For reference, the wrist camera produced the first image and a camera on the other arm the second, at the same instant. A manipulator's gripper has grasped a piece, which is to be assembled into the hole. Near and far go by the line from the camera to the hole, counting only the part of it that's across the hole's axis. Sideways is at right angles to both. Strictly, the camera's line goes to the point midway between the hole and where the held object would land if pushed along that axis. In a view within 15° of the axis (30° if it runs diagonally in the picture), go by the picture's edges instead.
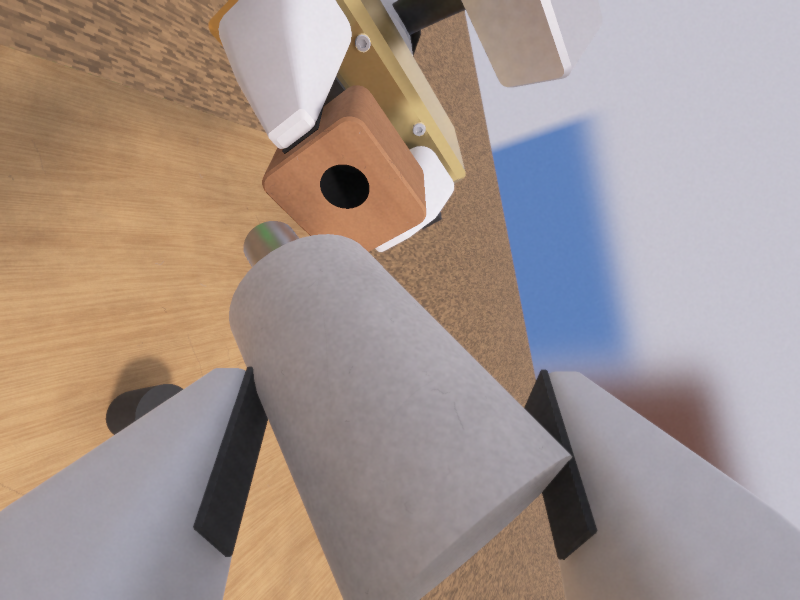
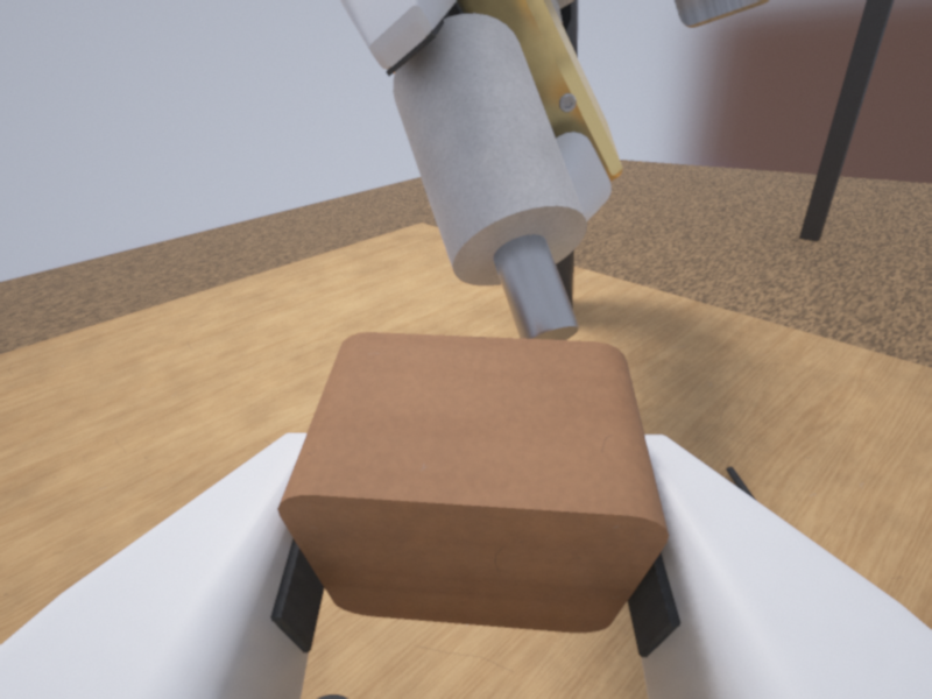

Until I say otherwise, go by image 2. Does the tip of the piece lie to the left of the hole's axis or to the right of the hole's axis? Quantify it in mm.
Right, 8 mm
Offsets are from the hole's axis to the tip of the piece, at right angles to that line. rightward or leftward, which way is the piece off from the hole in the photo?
rightward
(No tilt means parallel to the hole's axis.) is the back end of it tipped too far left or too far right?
left
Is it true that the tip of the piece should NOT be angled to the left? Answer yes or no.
no
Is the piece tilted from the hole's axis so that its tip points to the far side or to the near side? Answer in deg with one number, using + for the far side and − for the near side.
30
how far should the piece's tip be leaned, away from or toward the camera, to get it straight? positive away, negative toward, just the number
-30°
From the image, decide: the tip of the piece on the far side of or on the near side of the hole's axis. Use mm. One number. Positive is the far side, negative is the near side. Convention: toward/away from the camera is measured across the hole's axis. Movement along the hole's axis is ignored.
11
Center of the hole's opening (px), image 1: (344, 187)
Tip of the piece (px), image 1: (269, 243)
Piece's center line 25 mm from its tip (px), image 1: (320, 317)
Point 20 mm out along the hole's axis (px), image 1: (336, 233)
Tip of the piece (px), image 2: (551, 338)
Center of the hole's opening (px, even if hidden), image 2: (505, 409)
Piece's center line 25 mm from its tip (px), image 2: (512, 230)
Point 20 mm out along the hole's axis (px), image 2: (507, 317)
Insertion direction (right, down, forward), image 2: [-0.08, 0.70, -0.71]
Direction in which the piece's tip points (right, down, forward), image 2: [0.27, 0.91, -0.30]
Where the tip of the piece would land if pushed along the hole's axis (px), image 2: (560, 454)
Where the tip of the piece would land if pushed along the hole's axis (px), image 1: (292, 181)
